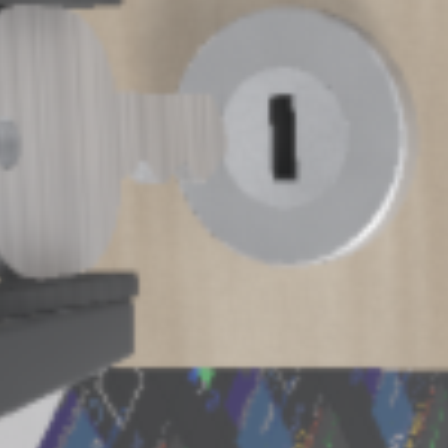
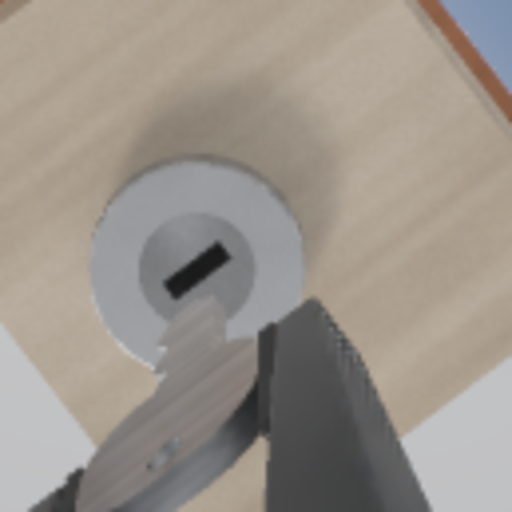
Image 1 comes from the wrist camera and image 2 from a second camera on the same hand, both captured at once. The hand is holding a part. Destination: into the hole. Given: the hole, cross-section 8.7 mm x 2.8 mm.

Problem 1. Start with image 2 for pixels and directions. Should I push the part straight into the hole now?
Yes. It's lined up and straight, so slide it straight in.
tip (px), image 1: [216, 139]
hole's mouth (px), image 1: [283, 137]
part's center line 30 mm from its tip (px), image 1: [45, 142]
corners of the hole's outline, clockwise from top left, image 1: [268, 95], [294, 94], [297, 180], [272, 181]
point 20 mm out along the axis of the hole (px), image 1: [190, 139]
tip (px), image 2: [192, 315]
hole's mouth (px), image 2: [197, 270]
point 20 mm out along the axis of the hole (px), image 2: [190, 332]
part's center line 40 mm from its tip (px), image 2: [174, 476]
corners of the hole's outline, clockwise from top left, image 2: [161, 283], [218, 239], [232, 258], [175, 301]
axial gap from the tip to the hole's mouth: 1.48 cm
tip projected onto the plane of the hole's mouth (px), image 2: [197, 270]
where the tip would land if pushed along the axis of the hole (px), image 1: [283, 137]
